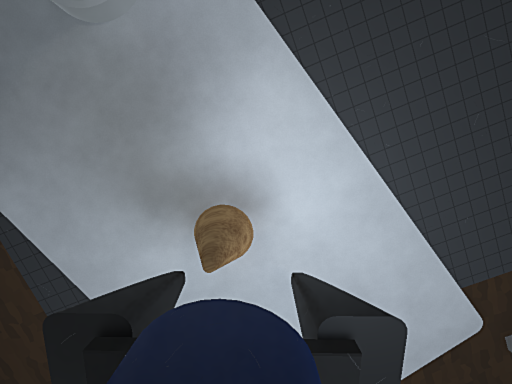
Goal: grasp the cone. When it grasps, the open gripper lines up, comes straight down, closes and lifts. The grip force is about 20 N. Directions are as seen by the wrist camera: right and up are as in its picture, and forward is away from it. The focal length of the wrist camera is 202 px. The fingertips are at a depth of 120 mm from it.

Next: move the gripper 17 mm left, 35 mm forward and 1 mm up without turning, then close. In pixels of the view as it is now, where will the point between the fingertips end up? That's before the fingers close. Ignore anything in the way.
[219, 257]

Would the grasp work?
Yes
